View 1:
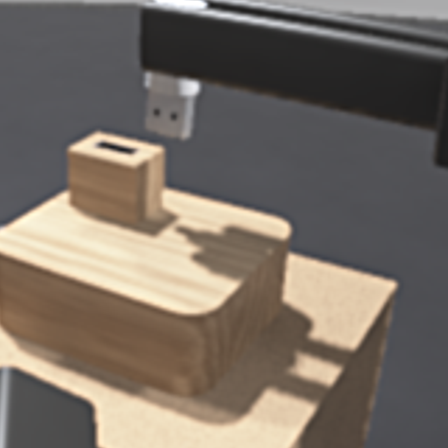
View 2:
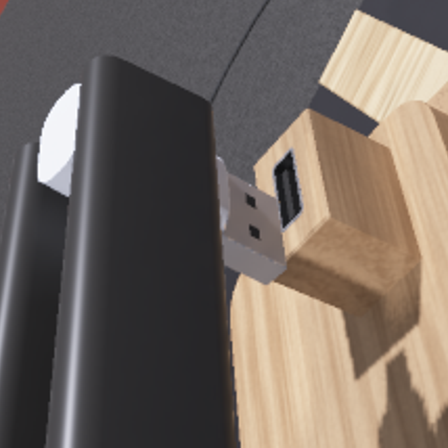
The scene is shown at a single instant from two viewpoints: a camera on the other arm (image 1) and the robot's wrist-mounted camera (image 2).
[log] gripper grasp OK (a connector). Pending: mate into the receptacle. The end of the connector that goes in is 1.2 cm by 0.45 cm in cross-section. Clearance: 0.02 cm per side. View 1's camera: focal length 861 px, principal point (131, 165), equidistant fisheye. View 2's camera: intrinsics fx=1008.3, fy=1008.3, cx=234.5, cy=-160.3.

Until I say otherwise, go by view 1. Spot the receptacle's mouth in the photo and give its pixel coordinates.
(116, 148)
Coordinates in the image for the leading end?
(167, 133)
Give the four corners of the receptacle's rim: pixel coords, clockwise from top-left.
(93, 146), (102, 141), (139, 149), (130, 155)
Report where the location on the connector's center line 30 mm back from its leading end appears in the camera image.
(178, 24)
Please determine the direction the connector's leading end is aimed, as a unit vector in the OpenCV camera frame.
[-0.08, 0.94, 0.32]
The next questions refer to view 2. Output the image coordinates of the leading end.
(272, 241)
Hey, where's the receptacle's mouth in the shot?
(287, 188)
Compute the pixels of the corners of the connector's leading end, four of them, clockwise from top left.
(257, 215), (277, 198), (288, 269), (266, 287)
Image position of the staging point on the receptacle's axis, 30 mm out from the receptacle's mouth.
(124, 114)
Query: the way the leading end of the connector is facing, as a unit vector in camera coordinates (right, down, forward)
[0.76, 0.54, 0.38]
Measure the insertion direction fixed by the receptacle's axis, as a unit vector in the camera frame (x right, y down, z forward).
[0.82, 0.48, 0.32]
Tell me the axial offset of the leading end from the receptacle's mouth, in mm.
7 mm
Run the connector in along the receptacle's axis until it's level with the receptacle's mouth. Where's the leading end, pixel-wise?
(311, 258)
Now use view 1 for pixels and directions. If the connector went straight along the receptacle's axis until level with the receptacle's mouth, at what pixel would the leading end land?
(166, 156)
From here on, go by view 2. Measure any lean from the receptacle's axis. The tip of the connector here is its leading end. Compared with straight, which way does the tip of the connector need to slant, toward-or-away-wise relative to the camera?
Toward the camera
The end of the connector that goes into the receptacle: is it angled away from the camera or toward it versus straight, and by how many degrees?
Away from the camera, 4°
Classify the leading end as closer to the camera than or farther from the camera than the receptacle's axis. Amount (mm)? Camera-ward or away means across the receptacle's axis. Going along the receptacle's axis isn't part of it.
closer, 13 mm
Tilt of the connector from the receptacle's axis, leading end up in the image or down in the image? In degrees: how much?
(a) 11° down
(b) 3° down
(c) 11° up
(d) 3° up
b
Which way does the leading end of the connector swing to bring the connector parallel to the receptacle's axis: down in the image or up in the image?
up
